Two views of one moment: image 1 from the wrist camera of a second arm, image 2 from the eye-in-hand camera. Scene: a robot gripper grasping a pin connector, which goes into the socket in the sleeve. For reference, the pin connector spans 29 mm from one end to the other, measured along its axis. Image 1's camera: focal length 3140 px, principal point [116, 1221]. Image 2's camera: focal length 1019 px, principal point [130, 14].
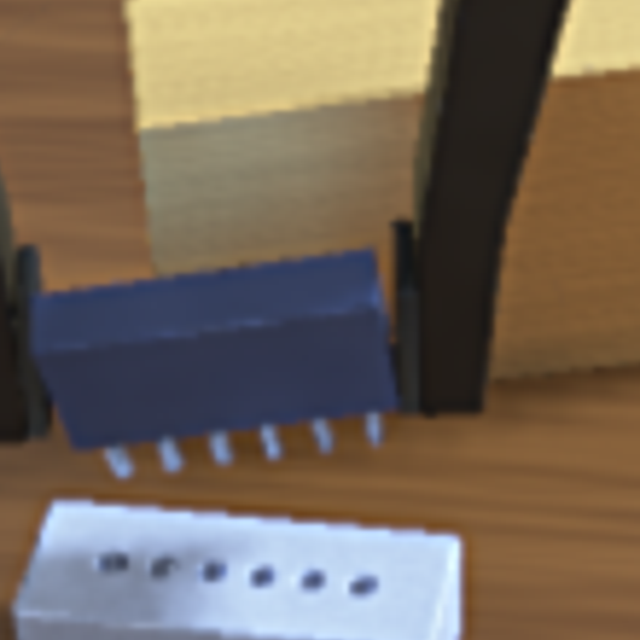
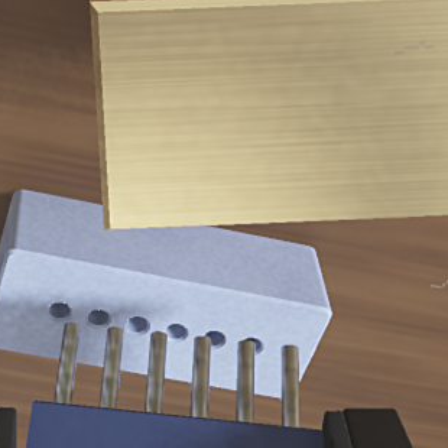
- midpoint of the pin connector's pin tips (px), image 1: [249, 451]
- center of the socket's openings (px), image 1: [235, 573]
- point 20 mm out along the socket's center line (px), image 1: [221, 414]
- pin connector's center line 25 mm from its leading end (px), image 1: [209, 324]
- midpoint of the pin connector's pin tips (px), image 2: [180, 336]
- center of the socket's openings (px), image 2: [156, 329]
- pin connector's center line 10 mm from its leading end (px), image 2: [175, 424]
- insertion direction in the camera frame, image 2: [-0.02, -0.48, 0.88]
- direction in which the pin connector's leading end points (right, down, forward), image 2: [0.09, -0.77, 0.63]
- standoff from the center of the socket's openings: 8.7 mm
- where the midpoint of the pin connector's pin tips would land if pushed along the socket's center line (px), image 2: [176, 283]
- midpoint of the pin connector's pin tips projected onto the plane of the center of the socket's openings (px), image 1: [255, 518]
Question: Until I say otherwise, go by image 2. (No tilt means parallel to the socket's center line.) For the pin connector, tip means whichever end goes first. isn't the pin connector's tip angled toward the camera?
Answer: yes
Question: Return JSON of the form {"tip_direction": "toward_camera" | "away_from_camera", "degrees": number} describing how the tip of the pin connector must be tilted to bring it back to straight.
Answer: {"tip_direction": "away_from_camera", "degrees": 22}
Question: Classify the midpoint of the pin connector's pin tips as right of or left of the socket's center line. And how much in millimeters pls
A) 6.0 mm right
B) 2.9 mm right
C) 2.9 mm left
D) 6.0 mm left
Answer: B
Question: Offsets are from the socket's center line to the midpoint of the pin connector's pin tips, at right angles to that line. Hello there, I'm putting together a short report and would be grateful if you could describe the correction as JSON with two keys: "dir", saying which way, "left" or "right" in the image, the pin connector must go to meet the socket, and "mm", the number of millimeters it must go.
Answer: {"dir": "left", "mm": 2.9}
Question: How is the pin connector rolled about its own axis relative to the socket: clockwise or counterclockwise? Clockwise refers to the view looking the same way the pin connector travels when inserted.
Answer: counterclockwise
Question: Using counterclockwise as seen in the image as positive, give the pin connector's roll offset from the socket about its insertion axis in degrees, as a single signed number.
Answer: 13
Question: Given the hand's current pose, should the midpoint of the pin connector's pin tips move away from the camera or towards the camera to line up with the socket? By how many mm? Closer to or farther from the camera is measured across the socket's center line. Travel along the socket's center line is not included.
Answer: away, 7.5 mm
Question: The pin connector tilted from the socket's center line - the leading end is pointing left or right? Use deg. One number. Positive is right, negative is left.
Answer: 8
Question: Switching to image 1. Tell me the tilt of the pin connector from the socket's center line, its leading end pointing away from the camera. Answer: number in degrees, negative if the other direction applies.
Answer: 22
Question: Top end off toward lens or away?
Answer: toward
